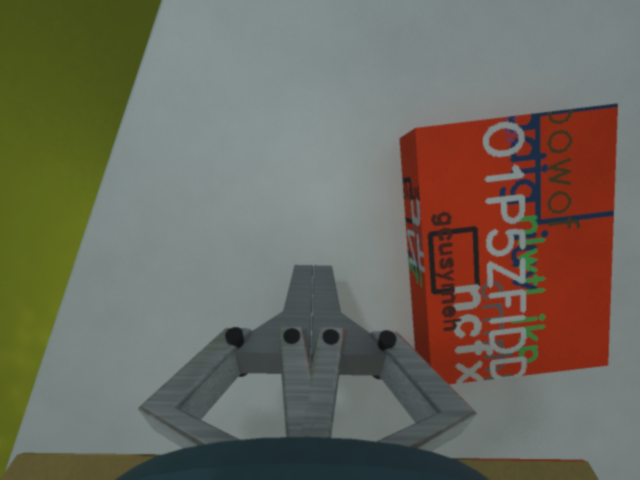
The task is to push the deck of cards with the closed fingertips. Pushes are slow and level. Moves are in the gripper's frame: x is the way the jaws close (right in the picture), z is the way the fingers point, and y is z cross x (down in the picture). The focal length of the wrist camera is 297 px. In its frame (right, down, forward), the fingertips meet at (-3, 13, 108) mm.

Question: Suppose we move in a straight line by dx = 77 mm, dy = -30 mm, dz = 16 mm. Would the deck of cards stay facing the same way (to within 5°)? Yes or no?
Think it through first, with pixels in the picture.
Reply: The push goes from (313, 275) to (534, 188).
In the picture, it goes mostly right.
The center of mass is at (502, 249). Projected to the push's height, it's at (510, 252).
The push's line passes above the center of mass.
Pushing right, above the center of mass, turns it clockwise.
Answer: No

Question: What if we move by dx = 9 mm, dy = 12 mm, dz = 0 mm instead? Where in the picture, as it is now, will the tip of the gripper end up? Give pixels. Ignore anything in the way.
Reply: (335, 297)
